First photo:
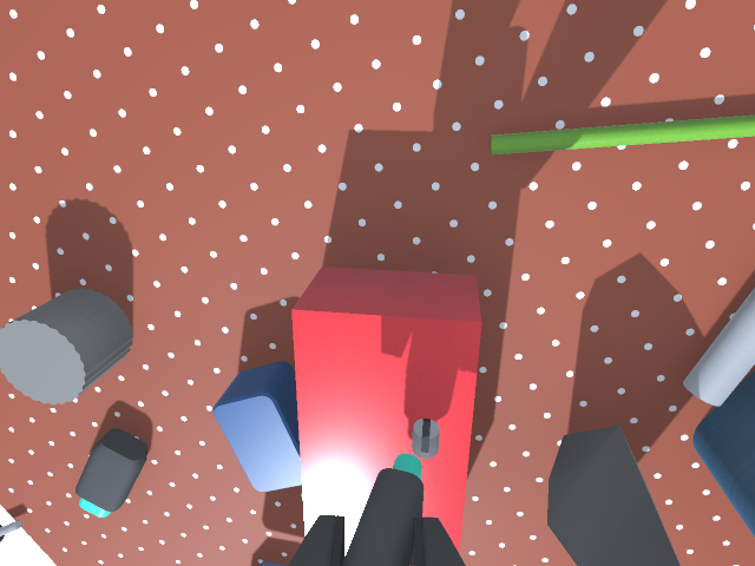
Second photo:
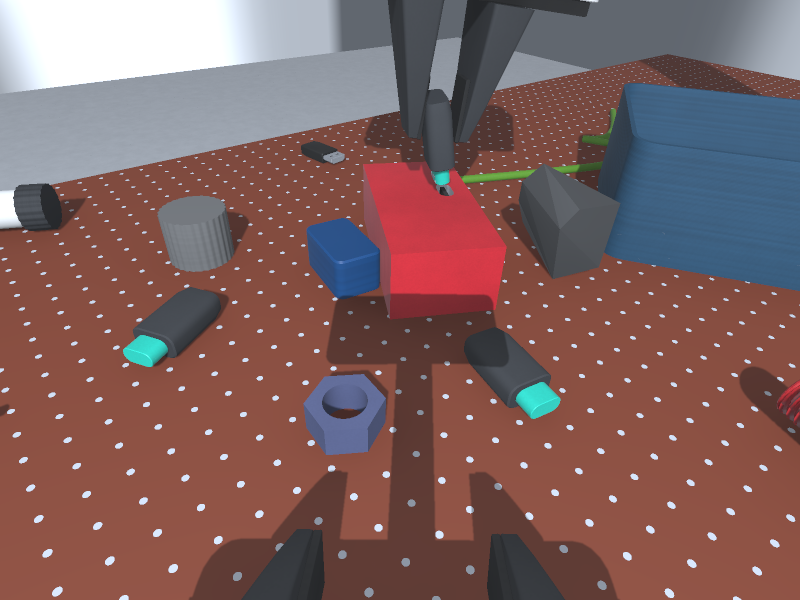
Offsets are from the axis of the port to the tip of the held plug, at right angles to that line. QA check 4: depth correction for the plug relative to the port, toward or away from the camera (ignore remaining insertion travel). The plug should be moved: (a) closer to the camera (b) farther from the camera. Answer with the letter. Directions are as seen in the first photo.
a

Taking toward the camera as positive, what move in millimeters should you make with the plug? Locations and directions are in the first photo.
5.2 mm

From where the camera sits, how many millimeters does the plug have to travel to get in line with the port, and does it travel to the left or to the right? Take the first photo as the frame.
4.1 mm, to the right

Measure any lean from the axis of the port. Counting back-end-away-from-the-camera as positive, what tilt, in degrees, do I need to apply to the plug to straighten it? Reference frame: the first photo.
-4 degrees

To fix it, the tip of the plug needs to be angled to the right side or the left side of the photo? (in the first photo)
It needs to be angled to the left side.
